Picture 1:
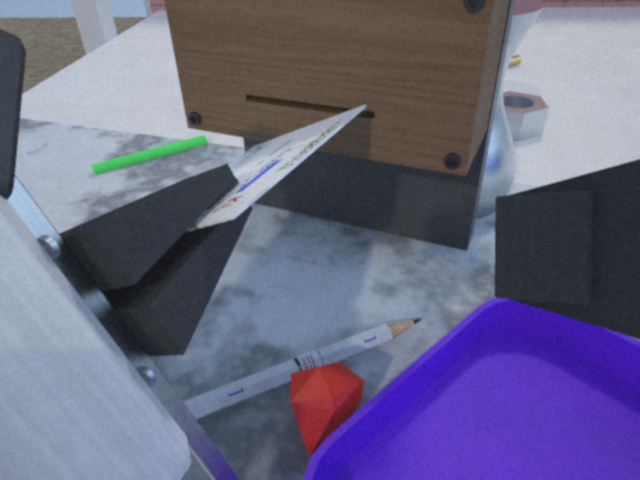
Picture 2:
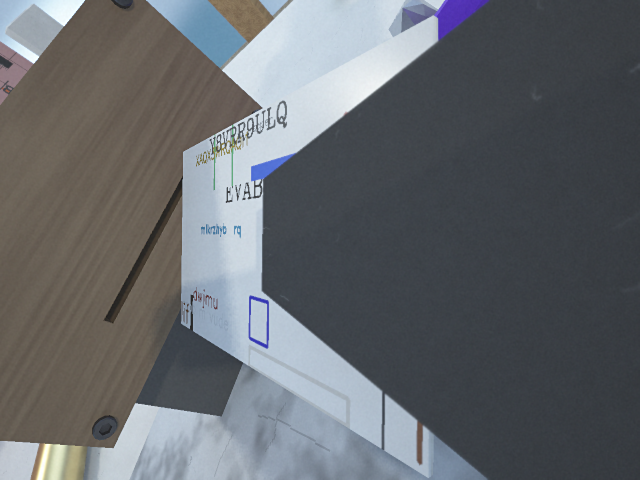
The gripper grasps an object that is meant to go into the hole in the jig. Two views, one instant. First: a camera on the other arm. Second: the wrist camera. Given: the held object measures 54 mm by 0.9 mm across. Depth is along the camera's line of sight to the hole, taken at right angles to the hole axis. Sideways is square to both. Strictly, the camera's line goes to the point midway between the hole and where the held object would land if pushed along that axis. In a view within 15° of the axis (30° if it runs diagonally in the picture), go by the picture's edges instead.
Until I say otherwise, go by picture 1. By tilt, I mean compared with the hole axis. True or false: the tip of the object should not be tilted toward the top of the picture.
False

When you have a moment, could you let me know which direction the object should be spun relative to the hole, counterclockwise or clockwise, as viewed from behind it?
Clockwise

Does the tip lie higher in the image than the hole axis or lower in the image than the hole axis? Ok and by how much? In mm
Lower, 6 mm

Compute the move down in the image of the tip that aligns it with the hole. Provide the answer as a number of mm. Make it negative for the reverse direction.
-6
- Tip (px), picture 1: (306, 127)
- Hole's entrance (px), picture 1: (306, 106)
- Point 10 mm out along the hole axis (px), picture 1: (295, 115)
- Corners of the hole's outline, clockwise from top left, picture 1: (245, 94), (374, 112), (374, 119), (245, 100)
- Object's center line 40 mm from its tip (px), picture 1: (252, 168)
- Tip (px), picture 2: (183, 237)
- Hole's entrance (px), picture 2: (155, 236)
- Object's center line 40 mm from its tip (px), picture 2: (244, 239)
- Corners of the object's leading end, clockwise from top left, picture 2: (182, 156), (185, 156), (183, 318), (180, 318)
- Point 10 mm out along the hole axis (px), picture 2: (166, 237)
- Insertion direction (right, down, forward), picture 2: [-0.68, -0.01, 0.74]
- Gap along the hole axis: 6 mm
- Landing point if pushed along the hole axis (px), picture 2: (175, 237)
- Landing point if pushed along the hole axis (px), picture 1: (313, 121)

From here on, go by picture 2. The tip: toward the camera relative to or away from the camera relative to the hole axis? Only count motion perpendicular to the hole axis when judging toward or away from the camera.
Away

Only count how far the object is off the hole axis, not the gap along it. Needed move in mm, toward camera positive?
6 mm

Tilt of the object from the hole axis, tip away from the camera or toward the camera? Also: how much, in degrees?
Away, 2.7°
